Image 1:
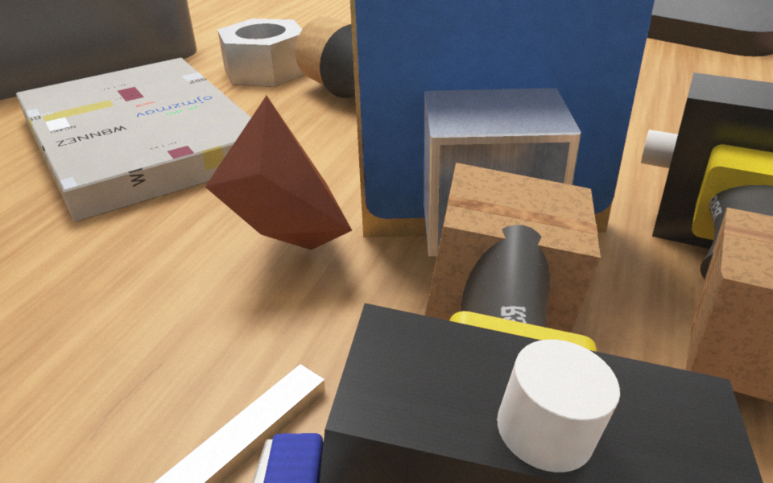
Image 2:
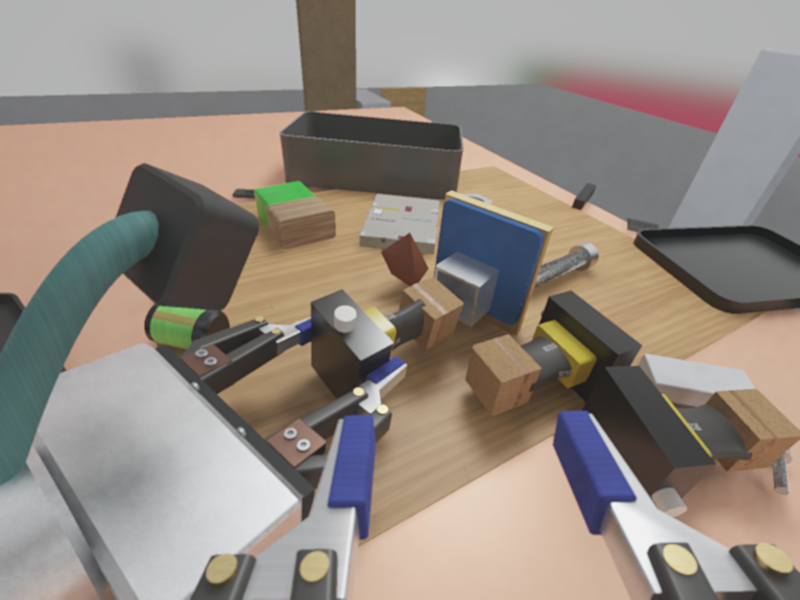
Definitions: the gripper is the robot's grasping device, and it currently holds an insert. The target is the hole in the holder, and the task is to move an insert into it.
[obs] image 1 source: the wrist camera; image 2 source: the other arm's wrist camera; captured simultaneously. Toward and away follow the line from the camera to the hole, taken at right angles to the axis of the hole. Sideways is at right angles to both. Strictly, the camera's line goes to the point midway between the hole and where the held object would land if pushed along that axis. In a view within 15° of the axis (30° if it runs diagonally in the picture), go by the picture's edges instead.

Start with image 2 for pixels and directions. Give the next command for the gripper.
Swing the insert's back end 9° down in the image and 6° closer to the camera, pivoting on its leading end. Turn it 8° counterclockwise, as seen from its back end. Then guide it straight in.
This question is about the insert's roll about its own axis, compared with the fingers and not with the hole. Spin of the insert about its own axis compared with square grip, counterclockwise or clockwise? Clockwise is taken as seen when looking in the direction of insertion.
Clockwise
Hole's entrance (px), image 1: (500, 199)
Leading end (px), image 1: (507, 227)
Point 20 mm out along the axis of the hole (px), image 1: (512, 245)
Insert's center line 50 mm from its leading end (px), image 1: (499, 385)
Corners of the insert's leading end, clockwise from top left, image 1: (459, 163), (586, 187), (551, 285), (438, 262)
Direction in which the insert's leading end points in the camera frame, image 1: [0.17, -0.57, 0.80]
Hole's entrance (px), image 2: (453, 297)
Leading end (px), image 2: (443, 305)
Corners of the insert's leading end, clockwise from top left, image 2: (433, 277), (463, 303), (453, 332), (425, 307)
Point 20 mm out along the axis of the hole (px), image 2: (436, 310)
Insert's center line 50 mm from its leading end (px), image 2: (386, 335)
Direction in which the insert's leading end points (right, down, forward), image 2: [0.75, -0.36, 0.55]
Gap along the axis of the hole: 12.0 mm
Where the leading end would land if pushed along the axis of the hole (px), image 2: (453, 297)
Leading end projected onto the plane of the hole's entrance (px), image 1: (500, 200)
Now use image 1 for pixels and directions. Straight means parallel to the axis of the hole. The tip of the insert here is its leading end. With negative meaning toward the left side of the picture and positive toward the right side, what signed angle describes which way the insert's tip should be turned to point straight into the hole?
-10°
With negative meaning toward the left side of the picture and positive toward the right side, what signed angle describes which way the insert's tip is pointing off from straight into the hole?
+10°
